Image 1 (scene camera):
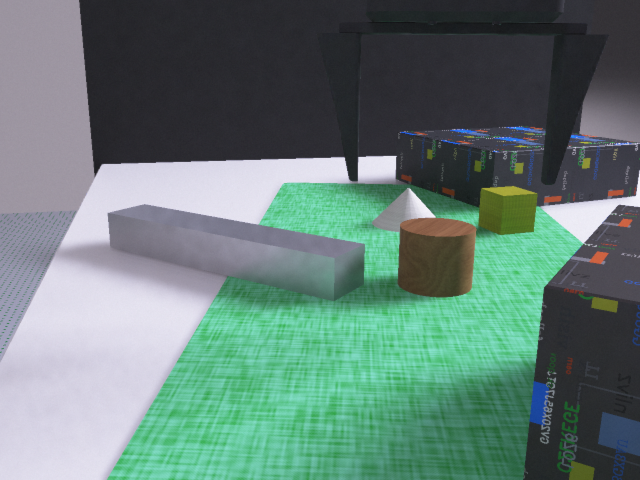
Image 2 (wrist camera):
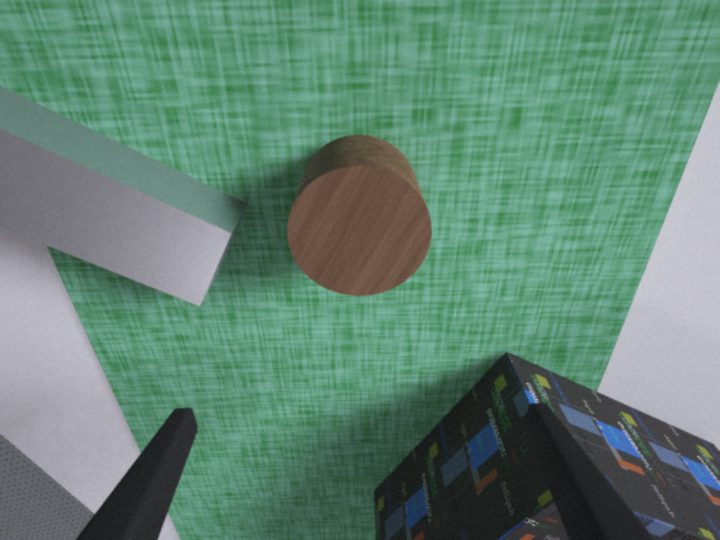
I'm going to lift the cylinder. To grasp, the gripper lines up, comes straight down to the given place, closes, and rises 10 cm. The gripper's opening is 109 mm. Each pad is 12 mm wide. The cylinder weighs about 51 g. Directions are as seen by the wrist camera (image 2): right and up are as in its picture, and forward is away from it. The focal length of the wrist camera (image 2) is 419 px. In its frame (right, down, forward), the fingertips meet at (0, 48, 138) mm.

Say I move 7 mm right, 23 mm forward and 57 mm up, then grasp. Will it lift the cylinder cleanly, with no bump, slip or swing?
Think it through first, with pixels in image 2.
Open fingertips: (236, 247) and (520, 244)
Their height above the table: 32 mm
Way in: clear.
The fingers overlap it by 10 mm from their tips.
Width at the pads: 49 mm
Once gripped, the pads press on it about 10° from head-on.
Weight: about 51 g
Center of mass: (359, 213), 9 mm horizontally from the middle of where it's gripped
The pads can hold that.
Answer: Yes

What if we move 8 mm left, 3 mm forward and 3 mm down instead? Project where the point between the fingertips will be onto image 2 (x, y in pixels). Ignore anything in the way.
(337, 421)

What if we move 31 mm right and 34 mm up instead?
(456, 313)

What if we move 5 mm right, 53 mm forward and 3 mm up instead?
(370, 367)

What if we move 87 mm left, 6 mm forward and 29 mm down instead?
(106, 492)

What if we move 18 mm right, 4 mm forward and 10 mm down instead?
(412, 440)

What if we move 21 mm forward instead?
(360, 396)

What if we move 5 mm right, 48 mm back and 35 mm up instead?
(383, 328)
